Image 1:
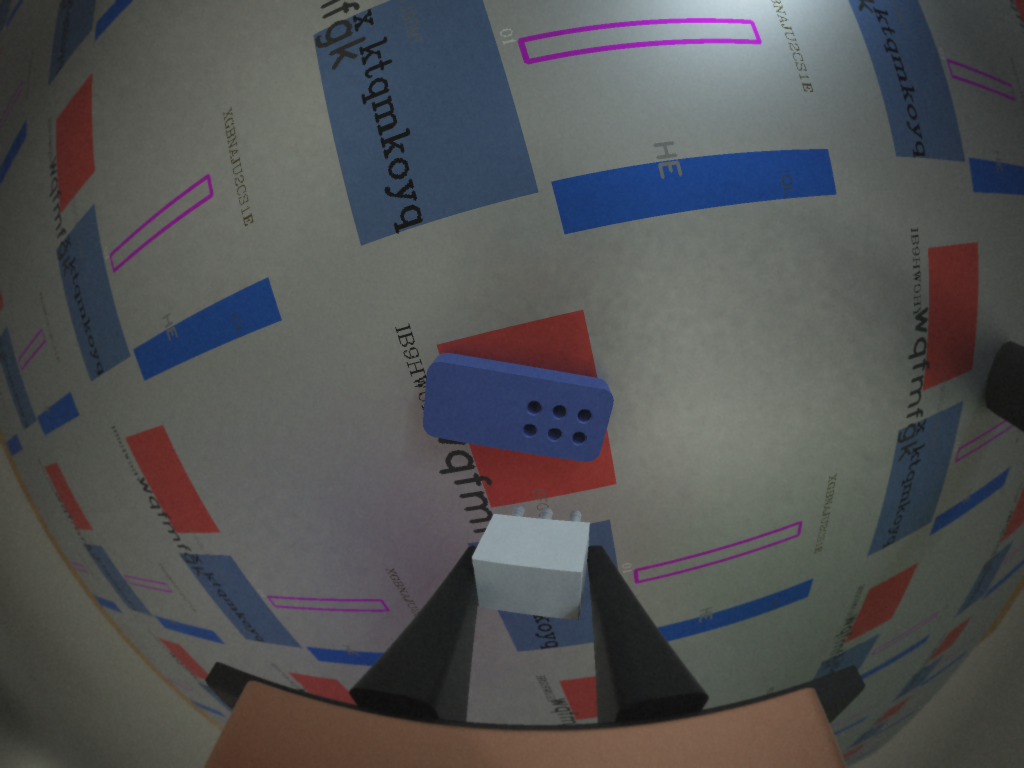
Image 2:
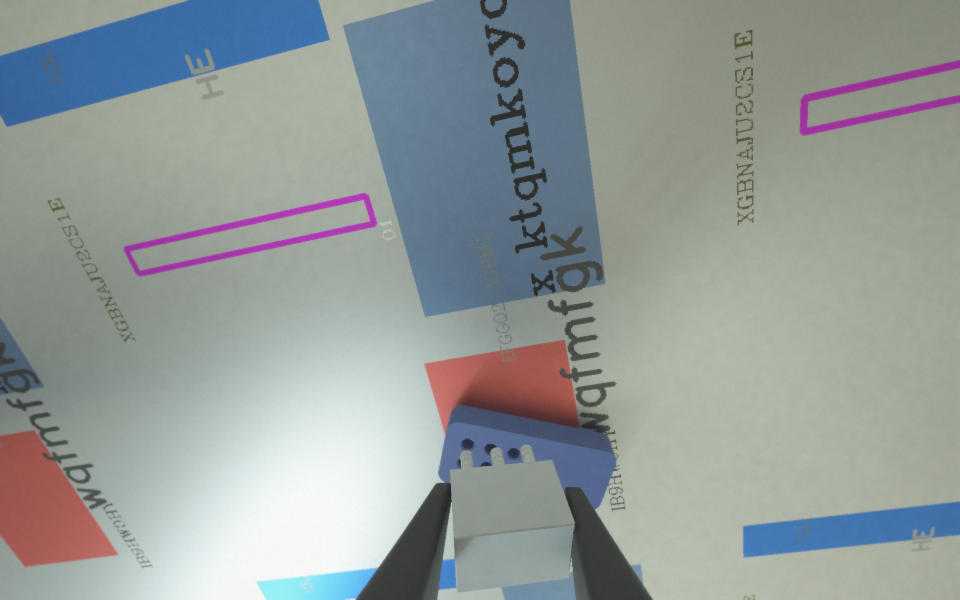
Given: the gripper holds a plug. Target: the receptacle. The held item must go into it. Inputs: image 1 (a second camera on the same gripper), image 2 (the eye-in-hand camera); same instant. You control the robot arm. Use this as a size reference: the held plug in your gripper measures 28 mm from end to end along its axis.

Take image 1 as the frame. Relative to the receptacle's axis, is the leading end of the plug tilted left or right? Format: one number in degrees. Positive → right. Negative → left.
10

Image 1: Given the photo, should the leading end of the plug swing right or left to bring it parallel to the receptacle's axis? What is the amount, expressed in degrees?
10° left

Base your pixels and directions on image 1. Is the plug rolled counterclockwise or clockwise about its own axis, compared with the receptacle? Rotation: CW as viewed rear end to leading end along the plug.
counterclockwise

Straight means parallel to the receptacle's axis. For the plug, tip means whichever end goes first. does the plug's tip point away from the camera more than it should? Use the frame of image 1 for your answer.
yes

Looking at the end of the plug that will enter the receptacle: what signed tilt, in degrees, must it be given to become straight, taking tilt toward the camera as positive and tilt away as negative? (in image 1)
4°

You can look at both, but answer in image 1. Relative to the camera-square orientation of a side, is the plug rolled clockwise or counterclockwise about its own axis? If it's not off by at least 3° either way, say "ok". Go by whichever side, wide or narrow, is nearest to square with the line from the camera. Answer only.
counterclockwise

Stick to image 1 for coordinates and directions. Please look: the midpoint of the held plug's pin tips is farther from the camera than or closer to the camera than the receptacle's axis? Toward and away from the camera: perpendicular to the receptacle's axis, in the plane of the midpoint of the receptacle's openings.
farther

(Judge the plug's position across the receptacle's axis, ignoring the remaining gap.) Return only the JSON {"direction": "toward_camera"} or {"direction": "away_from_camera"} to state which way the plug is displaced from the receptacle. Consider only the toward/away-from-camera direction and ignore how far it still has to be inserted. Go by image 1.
{"direction": "away_from_camera"}
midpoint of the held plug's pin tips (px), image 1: (547, 524)
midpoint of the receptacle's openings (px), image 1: (557, 423)
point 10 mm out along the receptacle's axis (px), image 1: (558, 438)
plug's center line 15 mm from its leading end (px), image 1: (537, 557)
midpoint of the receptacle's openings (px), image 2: (488, 458)
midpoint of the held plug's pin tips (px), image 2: (496, 463)
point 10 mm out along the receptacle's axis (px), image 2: (486, 479)
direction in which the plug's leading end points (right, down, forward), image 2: [-0.13, -0.39, 0.91]
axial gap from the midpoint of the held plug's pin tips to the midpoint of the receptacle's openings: 25.4 mm
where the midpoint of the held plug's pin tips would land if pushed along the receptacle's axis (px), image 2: (499, 410)
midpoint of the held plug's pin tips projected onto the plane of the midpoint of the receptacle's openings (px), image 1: (546, 476)
